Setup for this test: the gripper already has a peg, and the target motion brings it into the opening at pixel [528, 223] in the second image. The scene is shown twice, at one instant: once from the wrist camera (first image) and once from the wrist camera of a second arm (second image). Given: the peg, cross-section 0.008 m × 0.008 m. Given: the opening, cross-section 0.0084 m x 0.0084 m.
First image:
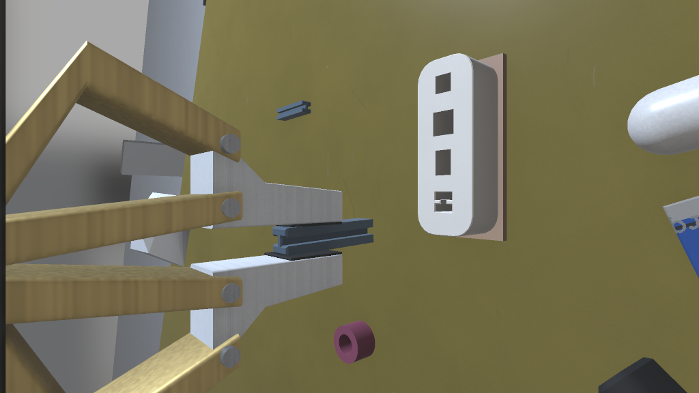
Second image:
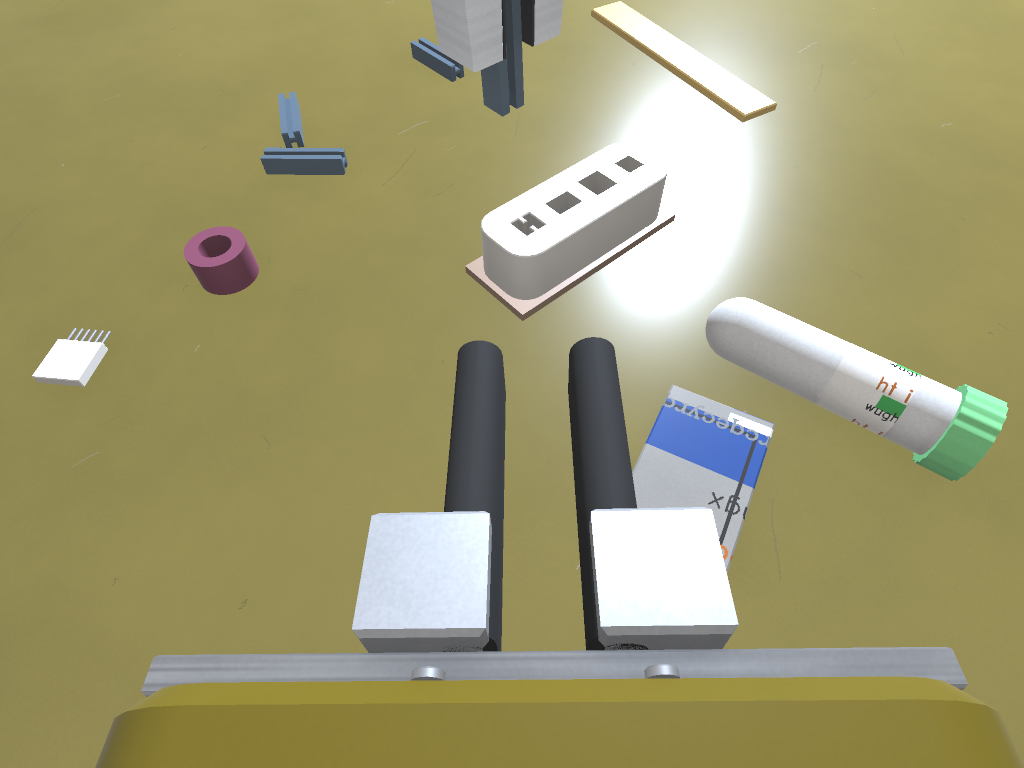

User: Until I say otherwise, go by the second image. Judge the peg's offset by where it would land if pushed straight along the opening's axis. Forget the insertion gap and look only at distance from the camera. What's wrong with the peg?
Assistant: Too close to the camera.

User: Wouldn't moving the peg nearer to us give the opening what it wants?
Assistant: No

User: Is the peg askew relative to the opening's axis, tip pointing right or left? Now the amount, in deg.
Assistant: right, 2°

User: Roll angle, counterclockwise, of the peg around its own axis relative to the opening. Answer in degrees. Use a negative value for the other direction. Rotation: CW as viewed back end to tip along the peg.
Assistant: 0
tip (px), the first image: (366, 229)
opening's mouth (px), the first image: (443, 202)
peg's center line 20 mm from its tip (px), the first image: (320, 235)
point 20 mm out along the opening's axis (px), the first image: (413, 202)
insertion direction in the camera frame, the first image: [0.74, 0.00, 0.67]
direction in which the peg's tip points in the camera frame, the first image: [0.75, -0.04, 0.66]
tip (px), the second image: (504, 106)
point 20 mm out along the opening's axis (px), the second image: (528, 173)
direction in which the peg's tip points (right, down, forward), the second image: [0.05, 0.56, 0.83]
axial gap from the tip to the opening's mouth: 46.1 mm
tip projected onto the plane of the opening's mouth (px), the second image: (507, 235)
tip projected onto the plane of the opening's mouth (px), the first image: (443, 223)

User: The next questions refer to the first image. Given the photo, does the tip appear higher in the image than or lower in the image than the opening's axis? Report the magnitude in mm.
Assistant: lower, 9.2 mm

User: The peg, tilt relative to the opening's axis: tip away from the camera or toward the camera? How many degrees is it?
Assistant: toward, 1°
